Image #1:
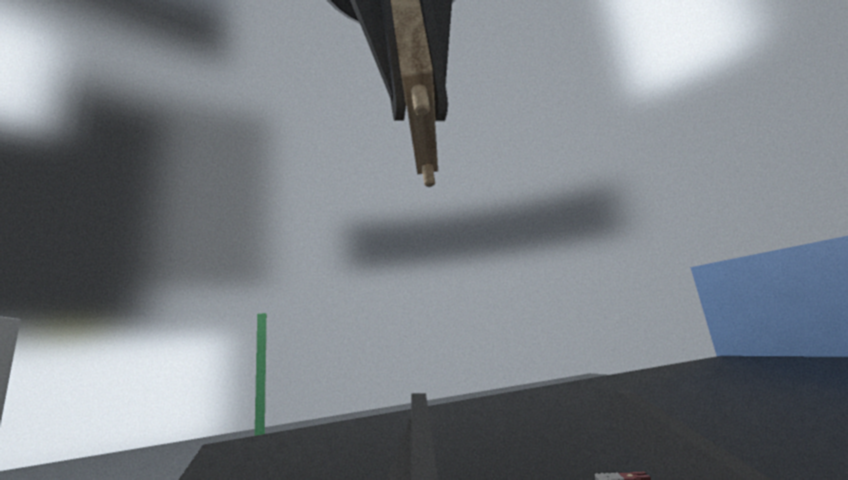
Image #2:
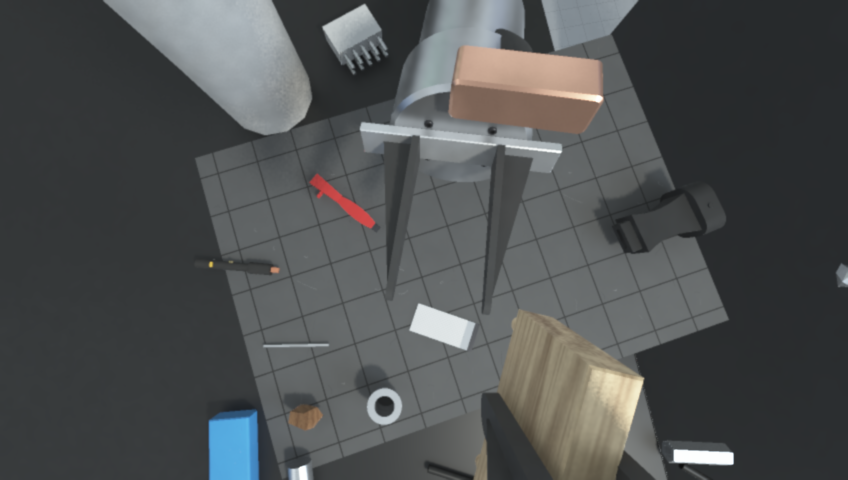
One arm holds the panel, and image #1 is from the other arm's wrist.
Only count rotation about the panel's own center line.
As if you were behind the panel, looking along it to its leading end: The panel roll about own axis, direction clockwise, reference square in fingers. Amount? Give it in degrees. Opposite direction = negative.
+14
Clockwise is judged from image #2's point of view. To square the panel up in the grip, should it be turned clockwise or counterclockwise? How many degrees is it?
counterclockwise, 14°
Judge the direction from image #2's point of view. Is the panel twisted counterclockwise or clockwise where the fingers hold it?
clockwise
